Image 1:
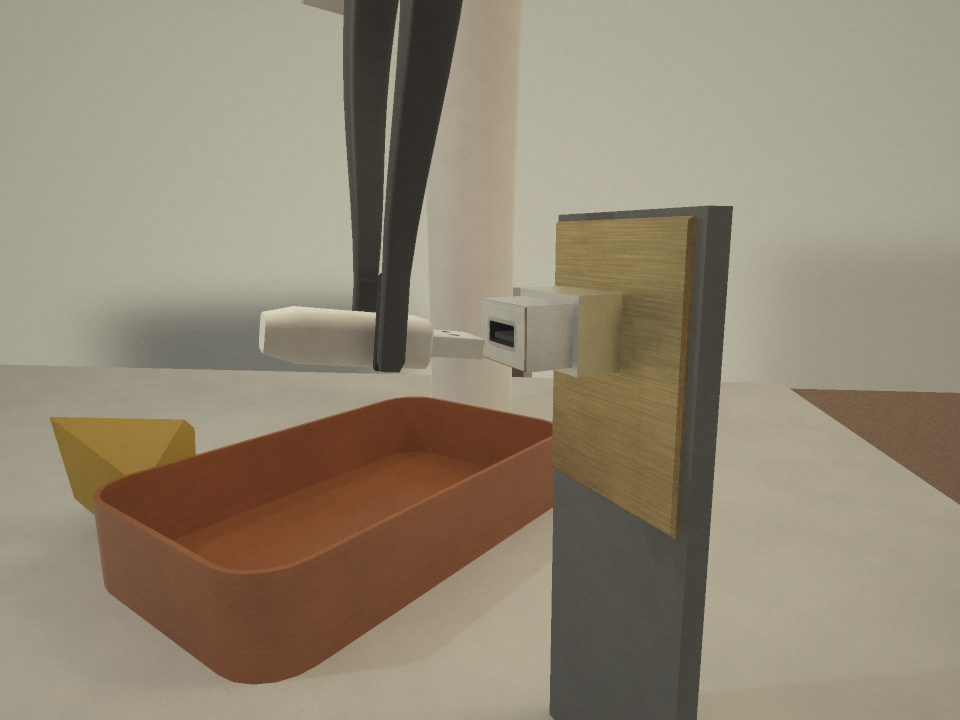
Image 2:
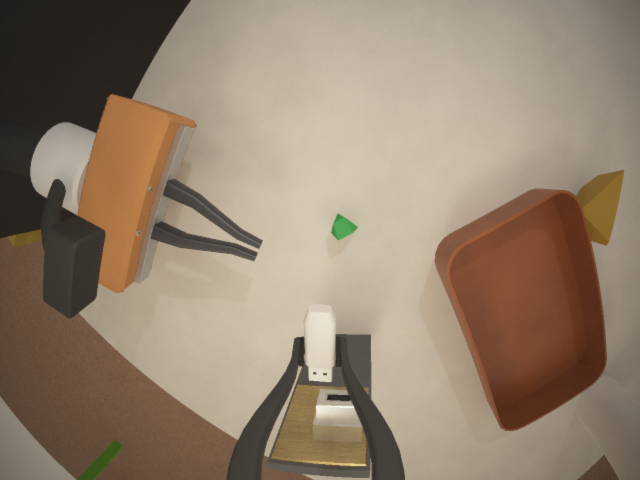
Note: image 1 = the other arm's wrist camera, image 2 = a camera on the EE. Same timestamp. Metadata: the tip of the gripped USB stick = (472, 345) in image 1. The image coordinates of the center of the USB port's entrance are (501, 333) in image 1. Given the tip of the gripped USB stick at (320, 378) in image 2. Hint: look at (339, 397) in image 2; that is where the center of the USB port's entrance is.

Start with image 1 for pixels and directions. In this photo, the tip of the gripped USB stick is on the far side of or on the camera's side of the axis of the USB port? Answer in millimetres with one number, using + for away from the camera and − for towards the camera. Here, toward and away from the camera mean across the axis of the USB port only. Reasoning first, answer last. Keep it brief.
Image 1: tip at (472, 345), USB port at (501, 333)
Image 2: tip at (320, 378), USB port at (339, 397)
Let g be the gap along the axis, d the offset away from image 1's camera, and s the offset downward in image 1
s ≈ 2.1 mm
In image 1 it looks 6.5 mm out along the axis: 0.88 g + 0.47 d = 6.5
In image 2 it looks -9.6 mm across the axis (right is positive): 1.0 d - 0.09 s = -9.6
Solving: g = 12.4 mm, d = -9.4 mm
So: -9.4
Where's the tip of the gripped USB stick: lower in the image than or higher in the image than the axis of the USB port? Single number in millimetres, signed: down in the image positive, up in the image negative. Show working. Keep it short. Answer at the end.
Tip at (472, 345), USB port at (501, 333)
Gap along the axis ≈ 12.4 mm
Pushed straight in, it lands at (521, 340)
Its miss has a component of 8.9 px down in the image
Scale that way ≈ 4.23 px/mm
Offset = 8.9 / 4.23 = 2.1 mm
So: 2.1
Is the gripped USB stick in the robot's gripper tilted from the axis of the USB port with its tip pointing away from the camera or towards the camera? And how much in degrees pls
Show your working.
Tip at (472, 345)
30 mm back along its center line: (336, 336)
If it were straight, that would be at (337, 357)
The difference has a component of 0.6 px away from the camera
At about 1.15 px/mm, that's 0.6 / 1.15 = 0.5 mm
Its rear end leans asin(0.5 / 30) = 1° that way, so its tip points towards the camera
So: Towards, 1°
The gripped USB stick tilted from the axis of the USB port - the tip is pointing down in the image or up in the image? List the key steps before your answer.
Tip at (472, 345)
30 mm back along its center line: (336, 336)
If it were straight, that would be at (337, 357)
The difference has a component of 20.5 px up in the image
At about 5.0 px/mm, that's 20.5 / 5.0 = 4.1 mm
Its rear end leans asin(4.1 / 30) = 8° that way, so its tip points down in the image
So: Down
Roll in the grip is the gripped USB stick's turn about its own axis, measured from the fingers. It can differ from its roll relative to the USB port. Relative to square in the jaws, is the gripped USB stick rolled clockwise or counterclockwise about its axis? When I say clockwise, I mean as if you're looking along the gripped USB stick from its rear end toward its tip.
Clockwise
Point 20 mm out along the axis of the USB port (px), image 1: (424, 339)
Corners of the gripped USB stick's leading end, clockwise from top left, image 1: (463, 331), (485, 338), (482, 359), (461, 350)
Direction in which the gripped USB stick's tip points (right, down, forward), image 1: [0.91, 0.05, 0.42]
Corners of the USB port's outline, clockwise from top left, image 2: (327, 394), (351, 395), (350, 401), (326, 400)
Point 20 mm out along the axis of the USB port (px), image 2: (338, 368)
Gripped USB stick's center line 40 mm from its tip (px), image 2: (319, 316)
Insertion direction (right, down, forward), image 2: [0.03, 0.98, 0.17]
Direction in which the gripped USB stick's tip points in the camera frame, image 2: [0.01, 0.95, 0.31]
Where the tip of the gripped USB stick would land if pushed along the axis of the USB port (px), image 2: (321, 396)
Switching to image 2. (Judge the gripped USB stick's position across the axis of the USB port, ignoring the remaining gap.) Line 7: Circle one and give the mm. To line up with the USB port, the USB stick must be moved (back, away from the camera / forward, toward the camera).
Forward, toward the camera, 1.6 mm
